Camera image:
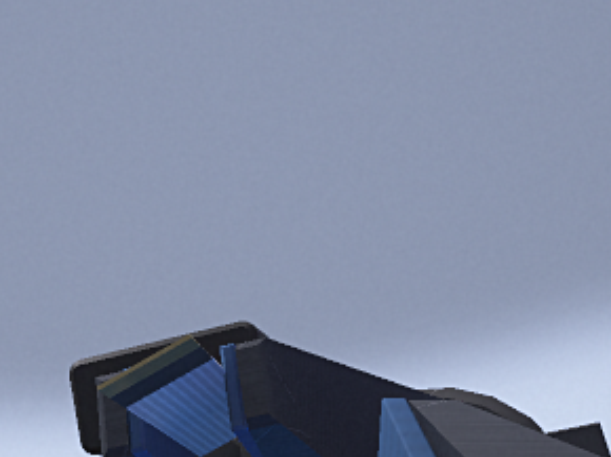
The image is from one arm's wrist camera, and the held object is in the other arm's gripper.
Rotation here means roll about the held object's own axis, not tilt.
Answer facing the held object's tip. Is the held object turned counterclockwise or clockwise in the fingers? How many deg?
counterclockwise, 17°
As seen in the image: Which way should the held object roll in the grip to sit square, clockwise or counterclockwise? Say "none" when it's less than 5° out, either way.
clockwise
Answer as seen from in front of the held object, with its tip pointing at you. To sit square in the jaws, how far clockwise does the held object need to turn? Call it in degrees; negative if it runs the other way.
17
